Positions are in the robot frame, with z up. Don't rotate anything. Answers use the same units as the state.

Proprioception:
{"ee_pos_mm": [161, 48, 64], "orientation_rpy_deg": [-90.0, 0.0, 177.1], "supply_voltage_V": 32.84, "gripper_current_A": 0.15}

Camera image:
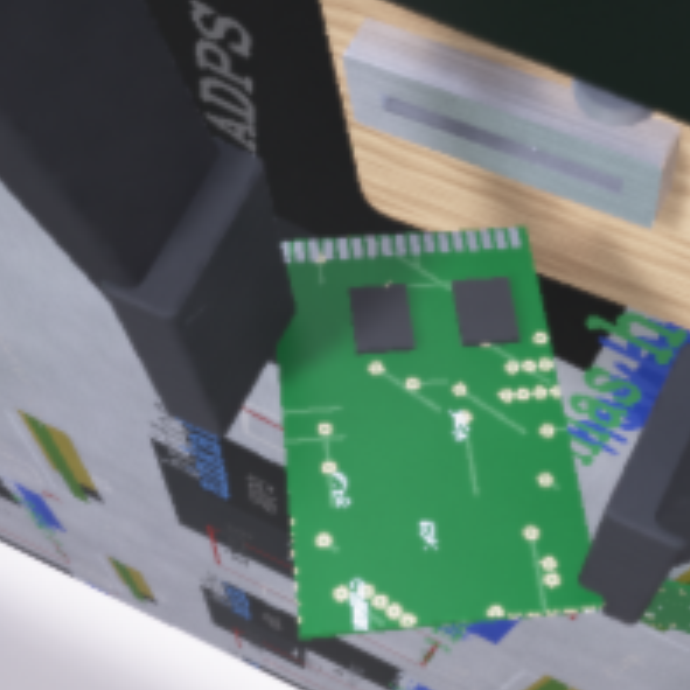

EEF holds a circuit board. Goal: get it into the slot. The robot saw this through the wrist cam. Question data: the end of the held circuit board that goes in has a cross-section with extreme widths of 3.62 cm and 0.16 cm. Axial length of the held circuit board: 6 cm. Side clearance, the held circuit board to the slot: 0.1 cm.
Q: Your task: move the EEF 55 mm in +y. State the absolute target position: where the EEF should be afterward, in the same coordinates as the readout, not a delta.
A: [161, 103, 64]
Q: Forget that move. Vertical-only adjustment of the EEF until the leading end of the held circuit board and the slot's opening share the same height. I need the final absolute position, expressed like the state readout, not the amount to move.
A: [161, 48, 44]
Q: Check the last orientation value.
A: [-90.0, 0.0, 177.1]
